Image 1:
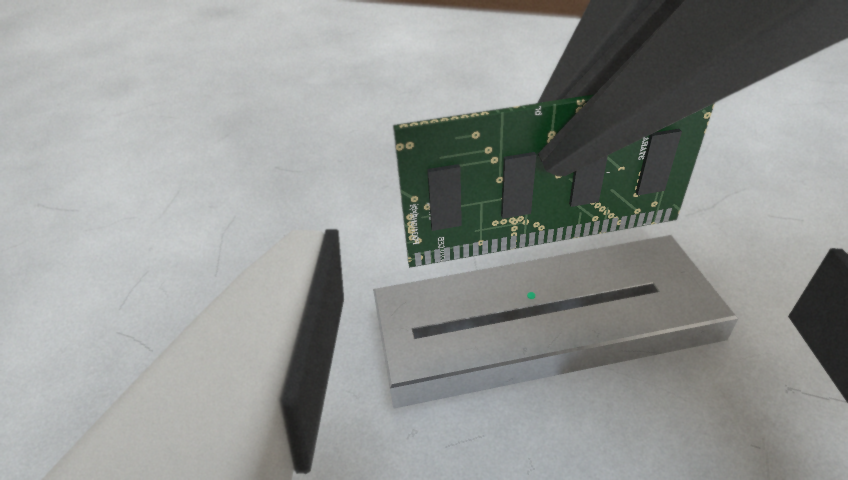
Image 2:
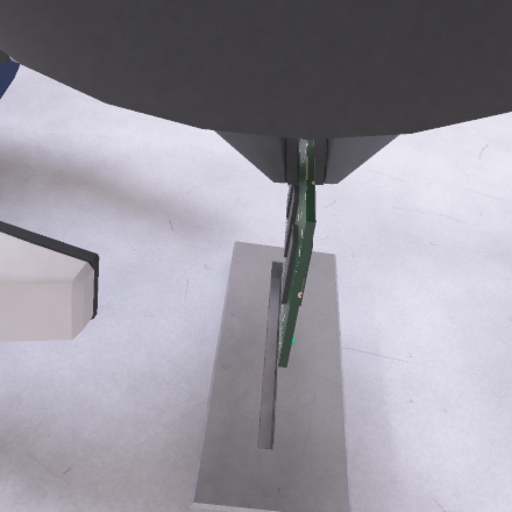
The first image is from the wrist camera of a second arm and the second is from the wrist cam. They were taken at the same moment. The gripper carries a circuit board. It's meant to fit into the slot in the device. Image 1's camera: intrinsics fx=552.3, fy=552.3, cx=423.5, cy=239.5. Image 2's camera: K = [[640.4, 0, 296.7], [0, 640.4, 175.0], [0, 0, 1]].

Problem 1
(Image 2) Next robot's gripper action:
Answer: It's lined up and straight, so push it straight in.
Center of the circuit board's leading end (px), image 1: (545, 241)
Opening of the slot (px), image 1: (537, 309)
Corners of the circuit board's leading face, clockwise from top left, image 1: (412, 262), (668, 216), (672, 221), (413, 267)
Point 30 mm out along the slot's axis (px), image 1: (549, 212)
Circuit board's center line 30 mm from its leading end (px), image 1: (560, 115)
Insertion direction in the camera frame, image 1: [0.06, 0.74, 0.67]
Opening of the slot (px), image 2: (272, 338)
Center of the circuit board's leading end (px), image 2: (286, 267)
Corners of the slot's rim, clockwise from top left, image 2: (272, 260), (283, 262), (273, 448), (258, 447)
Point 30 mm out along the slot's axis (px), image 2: (291, 237)
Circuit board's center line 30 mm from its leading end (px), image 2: (308, 149)
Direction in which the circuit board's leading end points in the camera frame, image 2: [-0.15, 0.86, 0.50]
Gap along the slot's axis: 21.8 mm
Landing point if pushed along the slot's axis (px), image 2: (274, 339)
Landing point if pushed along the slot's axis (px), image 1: (537, 308)
